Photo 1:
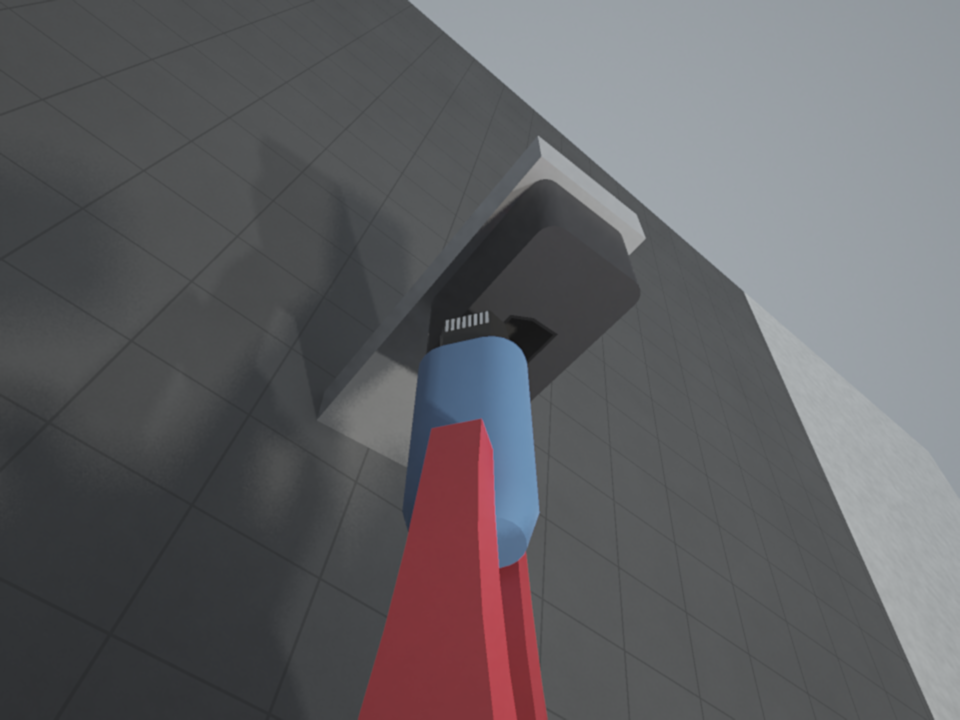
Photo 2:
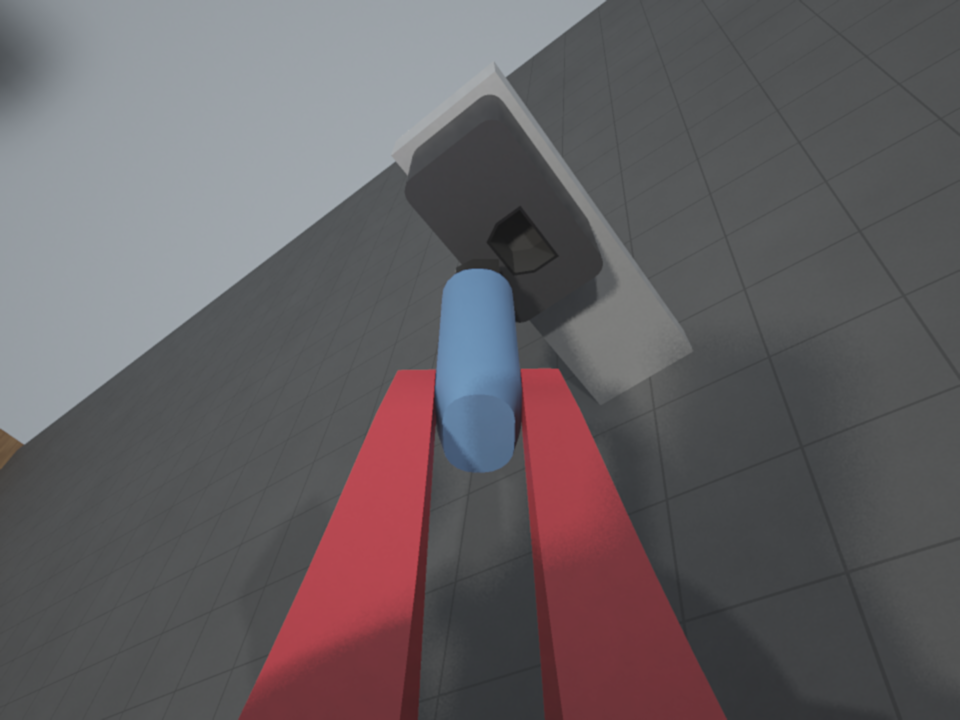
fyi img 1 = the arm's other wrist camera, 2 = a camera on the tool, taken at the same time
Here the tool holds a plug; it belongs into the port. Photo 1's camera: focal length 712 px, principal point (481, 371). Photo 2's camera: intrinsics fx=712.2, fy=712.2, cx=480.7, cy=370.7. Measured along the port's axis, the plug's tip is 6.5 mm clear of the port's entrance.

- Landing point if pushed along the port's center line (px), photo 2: (477, 272)
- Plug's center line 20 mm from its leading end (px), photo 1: (472, 403)
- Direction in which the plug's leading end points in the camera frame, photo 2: [-0.01, -0.55, 0.83]
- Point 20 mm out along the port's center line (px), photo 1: (519, 409)
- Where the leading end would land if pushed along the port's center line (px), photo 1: (473, 314)
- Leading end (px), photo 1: (473, 333)
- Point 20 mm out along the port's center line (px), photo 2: (525, 288)
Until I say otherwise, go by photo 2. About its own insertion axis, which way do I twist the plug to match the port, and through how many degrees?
Counterclockwise, through 37 degrees.
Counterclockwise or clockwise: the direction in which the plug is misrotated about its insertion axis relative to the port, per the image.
clockwise
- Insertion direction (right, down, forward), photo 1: [0.00, -0.61, 0.79]
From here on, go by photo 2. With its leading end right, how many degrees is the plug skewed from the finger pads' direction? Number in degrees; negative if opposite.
0
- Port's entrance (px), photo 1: (515, 344)
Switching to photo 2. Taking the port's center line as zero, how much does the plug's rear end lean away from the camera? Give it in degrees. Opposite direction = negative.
0
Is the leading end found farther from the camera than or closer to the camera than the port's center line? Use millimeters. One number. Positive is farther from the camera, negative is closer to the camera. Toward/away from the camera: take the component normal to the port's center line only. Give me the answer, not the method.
5
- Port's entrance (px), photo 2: (519, 245)
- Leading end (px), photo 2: (477, 285)
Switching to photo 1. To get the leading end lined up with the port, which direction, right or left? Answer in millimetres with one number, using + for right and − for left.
8
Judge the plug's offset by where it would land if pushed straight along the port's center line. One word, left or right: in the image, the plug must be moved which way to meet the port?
right
